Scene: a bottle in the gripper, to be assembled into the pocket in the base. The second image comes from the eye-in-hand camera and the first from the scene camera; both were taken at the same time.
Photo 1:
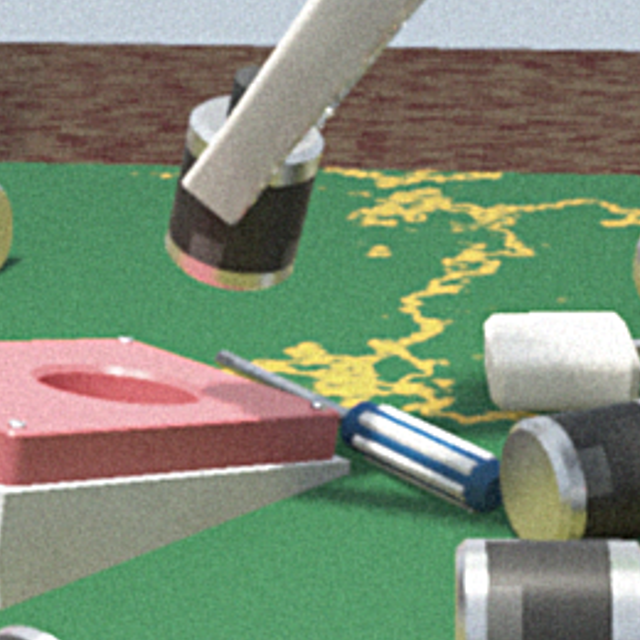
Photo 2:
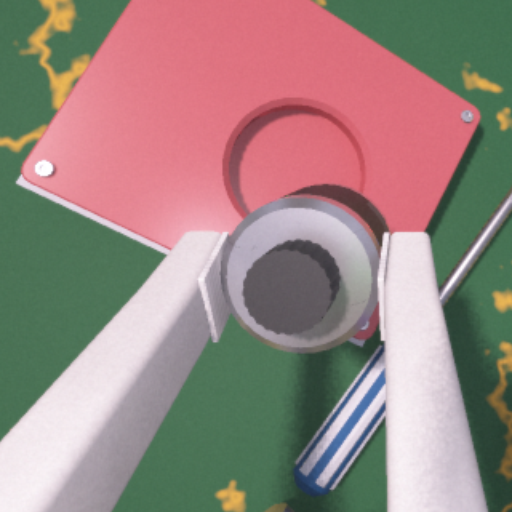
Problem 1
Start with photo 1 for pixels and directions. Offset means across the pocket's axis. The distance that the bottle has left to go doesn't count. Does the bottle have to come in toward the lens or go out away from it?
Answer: out
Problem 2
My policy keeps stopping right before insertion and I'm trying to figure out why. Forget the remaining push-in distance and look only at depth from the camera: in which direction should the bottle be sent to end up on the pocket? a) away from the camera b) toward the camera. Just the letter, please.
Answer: a
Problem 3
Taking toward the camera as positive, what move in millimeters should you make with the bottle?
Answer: -5 mm
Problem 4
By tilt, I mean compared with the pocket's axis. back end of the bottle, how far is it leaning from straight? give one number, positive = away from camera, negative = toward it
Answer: -21°
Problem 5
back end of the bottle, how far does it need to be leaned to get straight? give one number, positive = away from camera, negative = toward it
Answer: +21°
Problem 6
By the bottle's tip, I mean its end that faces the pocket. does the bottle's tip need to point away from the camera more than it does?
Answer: no
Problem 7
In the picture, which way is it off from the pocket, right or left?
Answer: right
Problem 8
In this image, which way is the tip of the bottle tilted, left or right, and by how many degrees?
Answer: Left, 4 degrees
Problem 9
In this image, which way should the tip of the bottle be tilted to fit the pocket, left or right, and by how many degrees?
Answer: Right, 4 degrees
